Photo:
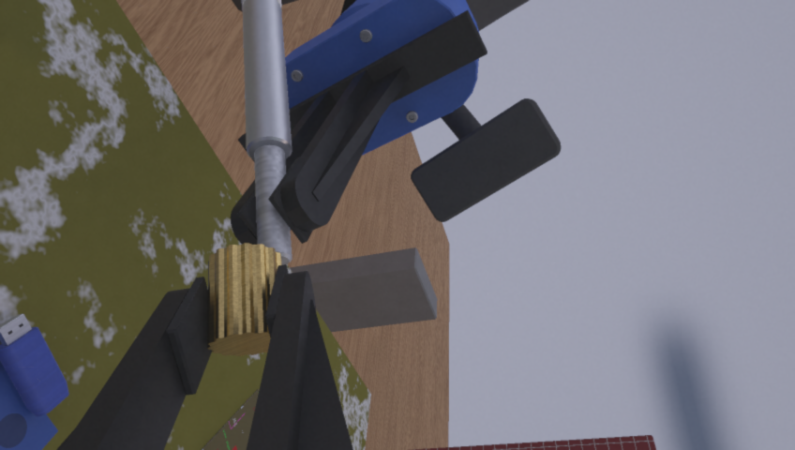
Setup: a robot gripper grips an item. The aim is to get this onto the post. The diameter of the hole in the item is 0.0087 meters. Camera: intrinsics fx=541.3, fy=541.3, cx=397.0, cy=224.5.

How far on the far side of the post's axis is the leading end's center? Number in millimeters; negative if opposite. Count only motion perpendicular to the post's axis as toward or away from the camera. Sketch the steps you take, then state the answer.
Leading end at (245, 259), post at (275, 261)
Gap along the axis ≈ 1.2 mm
Pushed straight on, it lands at (245, 255)
Its miss has a component of 8.4 px nearer to the camera
Scale that way ≈ 1.77 px/mm
Offset = 8.4 / 1.77 = 4.7 mm
Answer: -4.7

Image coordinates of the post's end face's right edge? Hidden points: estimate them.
(289, 261)

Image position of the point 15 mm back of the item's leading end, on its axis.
(247, 318)

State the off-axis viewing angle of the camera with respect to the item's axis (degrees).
64

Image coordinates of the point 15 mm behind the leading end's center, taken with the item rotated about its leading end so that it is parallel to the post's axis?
(247, 318)

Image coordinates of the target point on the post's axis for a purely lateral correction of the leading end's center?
(275, 266)
